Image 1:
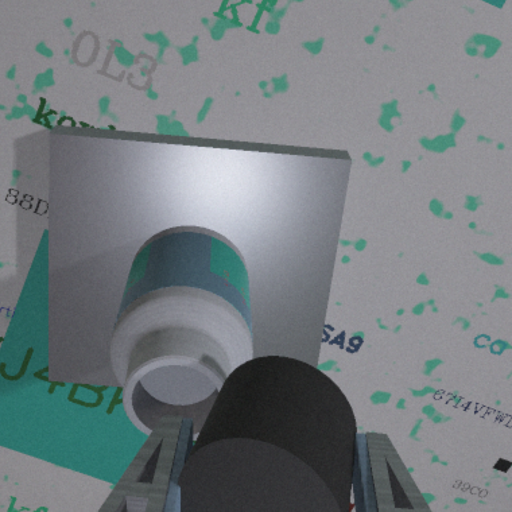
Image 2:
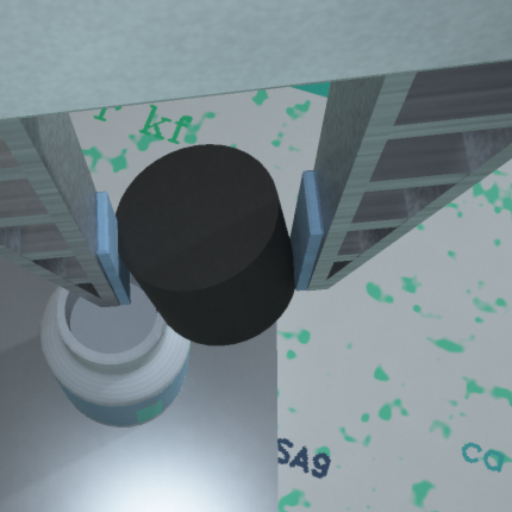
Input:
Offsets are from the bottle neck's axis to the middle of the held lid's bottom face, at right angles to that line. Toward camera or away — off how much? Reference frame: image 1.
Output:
2.6 mm toward the camera.
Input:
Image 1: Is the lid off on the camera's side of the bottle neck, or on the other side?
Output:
the camera's side
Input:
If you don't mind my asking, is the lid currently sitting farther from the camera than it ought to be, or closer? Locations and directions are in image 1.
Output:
closer
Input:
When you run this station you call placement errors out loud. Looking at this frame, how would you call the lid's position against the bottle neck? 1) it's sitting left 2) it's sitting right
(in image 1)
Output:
2
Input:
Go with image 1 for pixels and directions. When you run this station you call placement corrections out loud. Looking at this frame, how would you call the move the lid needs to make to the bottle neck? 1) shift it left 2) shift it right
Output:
1
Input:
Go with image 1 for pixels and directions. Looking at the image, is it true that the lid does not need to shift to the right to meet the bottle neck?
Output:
Yes
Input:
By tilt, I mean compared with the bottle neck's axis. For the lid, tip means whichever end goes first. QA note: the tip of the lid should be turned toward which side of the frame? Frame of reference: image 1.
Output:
Left
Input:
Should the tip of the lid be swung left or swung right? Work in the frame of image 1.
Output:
It should be swung left.
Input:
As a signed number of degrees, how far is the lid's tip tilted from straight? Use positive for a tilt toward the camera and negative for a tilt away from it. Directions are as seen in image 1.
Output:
-8°
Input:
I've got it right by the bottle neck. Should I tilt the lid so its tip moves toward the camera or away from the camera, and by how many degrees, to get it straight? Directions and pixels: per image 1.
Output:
Tip toward the camera, 8°
